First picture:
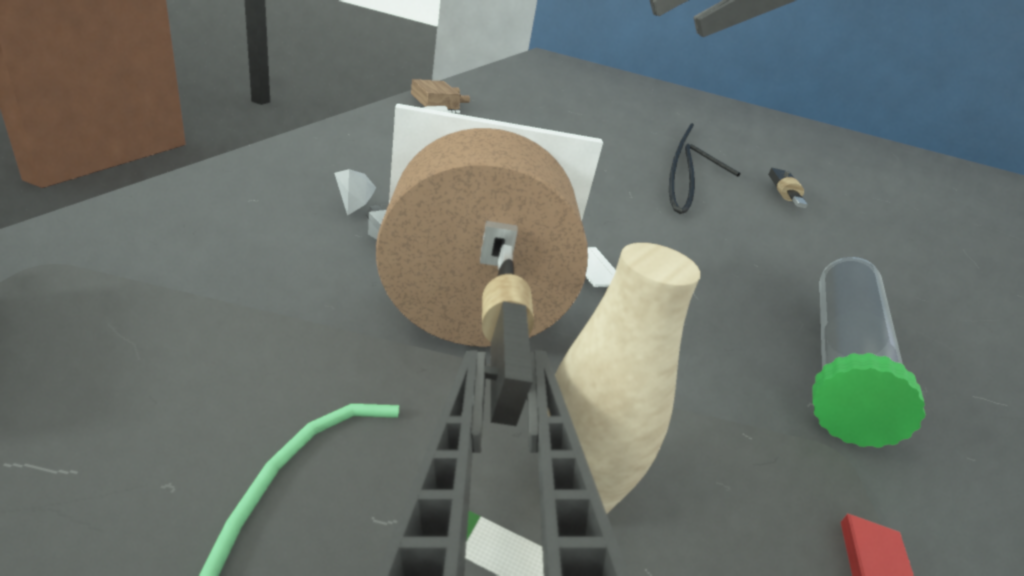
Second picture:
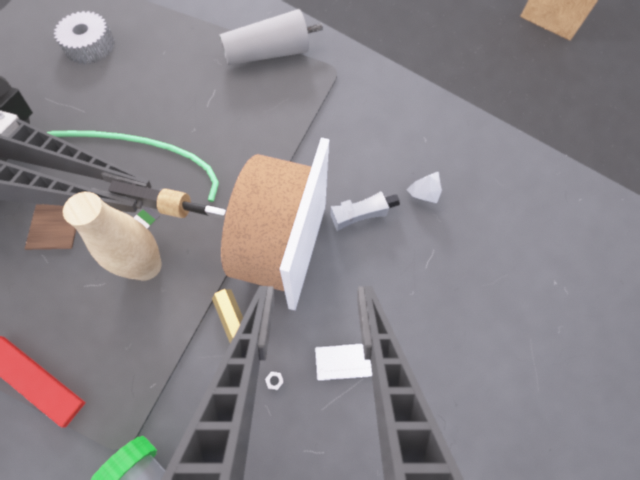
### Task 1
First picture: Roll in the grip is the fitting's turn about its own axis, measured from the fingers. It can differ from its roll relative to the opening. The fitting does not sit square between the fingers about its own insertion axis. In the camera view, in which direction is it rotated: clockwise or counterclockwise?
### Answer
Clockwise
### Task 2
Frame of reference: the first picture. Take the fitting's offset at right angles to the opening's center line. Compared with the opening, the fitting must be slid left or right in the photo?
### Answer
Left
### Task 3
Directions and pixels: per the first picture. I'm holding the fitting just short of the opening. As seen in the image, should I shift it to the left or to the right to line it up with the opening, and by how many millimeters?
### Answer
To the left, 2 mm
